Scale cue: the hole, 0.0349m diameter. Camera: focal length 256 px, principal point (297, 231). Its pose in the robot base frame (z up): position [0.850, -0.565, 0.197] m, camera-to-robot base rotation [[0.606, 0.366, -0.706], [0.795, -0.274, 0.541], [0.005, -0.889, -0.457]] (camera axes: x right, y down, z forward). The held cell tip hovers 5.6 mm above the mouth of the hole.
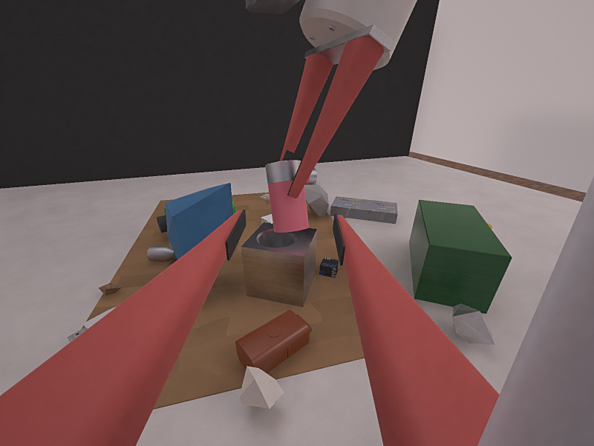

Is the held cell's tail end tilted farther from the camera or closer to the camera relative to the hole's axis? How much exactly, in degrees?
farther, 19 degrees
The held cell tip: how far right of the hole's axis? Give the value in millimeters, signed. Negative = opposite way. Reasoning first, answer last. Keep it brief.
Leading end at (291, 229), hole at (277, 237)
Gap along the axis ≈ 5.6 mm
Pushed straight in, it lands at (291, 234)
Its miss has a component of 14.5 px right
Scale that way ≈ 1.06 px/mm
Offset = 14.5 / 1.06 = 13.7 mm
Final answer: 13.7
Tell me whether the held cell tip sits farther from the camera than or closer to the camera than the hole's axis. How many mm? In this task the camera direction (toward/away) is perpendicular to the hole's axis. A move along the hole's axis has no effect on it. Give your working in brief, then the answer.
Leading end at (291, 229), hole at (277, 237)
Gap along the axis ≈ 5.6 mm
Pushed straight in, it lands at (291, 234)
Its miss has a component of 2.2 px farther from the camera
Scale that way ≈ 0.5 px/mm
Offset = 2.2 / 0.5 = 4.4 mm
Final answer: farther, 4.4 mm
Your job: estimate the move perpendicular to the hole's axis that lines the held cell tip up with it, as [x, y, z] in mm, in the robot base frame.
[-4.0, -13.7, 0.0]
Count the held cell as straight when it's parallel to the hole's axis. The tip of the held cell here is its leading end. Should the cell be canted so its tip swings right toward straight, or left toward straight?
Left
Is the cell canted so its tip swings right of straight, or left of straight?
Right
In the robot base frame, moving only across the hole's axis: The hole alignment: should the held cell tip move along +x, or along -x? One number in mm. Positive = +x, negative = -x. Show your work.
Move right ≈ -13.6 mm, along [0.56, 0.83, 0.00]
Move farther from the camera ≈ -4.4 mm, along [-0.83, 0.56, 0.00]
x: -13.6 × 0.56 + -4.4 × -0.83 = -4.0 mm
Final answer: -4.0
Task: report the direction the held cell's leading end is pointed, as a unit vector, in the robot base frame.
[0.33, -0.10, -0.94]
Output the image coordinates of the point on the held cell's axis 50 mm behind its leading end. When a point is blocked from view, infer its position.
(284, 175)
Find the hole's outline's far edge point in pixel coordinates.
(277, 228)
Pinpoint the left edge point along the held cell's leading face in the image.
(274, 231)
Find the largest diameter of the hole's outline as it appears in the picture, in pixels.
37 px
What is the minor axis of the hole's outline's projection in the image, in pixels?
18 px
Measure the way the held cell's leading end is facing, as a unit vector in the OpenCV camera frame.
[0.12, 0.98, 0.14]
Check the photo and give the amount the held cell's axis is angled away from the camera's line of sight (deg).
83 degrees
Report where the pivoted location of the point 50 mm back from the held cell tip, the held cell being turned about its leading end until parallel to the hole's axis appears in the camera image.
(291, 176)
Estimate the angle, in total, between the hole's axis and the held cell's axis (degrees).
20 degrees
